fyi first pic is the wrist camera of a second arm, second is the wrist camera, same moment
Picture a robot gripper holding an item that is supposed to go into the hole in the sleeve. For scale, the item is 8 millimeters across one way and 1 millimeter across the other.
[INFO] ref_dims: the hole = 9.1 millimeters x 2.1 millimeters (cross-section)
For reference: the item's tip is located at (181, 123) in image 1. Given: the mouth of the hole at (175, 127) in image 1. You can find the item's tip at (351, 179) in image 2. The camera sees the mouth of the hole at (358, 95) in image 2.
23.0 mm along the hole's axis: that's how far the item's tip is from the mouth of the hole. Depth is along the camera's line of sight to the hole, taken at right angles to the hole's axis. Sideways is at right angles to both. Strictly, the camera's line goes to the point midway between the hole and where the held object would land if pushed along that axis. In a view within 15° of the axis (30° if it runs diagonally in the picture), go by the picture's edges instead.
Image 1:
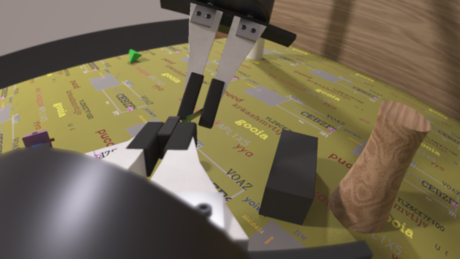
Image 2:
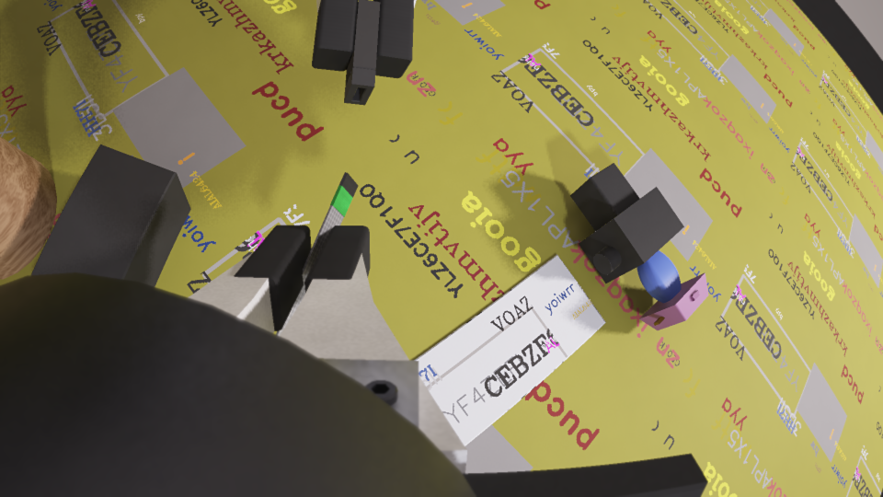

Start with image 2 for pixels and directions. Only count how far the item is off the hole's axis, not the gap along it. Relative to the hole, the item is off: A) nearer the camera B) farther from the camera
B
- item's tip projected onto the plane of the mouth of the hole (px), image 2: (356, 102)

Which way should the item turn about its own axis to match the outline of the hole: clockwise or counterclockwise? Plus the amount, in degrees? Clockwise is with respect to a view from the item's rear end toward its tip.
clockwise, 34 degrees

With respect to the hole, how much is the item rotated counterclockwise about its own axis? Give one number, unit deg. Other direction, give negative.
+34

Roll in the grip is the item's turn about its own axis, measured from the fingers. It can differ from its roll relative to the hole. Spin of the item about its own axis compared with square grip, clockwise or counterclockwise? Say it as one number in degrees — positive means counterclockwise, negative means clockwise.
+16
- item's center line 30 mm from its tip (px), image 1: (200, 112)

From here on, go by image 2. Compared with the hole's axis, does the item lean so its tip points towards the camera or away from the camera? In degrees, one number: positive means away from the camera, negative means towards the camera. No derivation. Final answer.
+4
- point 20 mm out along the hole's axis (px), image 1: (180, 117)
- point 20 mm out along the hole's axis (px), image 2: (354, 162)
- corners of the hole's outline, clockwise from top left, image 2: (358, 88), (365, 88), (359, 101), (352, 101)
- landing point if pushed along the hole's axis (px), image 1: (175, 136)

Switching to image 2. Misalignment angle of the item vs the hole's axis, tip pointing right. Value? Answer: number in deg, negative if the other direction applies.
+21

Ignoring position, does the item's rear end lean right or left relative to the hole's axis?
left
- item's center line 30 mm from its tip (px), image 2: (308, 278)
